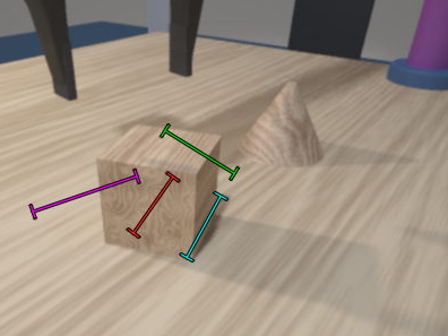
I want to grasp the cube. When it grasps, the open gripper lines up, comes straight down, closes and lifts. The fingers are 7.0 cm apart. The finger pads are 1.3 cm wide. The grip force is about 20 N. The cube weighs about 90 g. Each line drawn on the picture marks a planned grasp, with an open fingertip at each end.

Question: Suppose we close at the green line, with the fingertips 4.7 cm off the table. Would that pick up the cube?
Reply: No
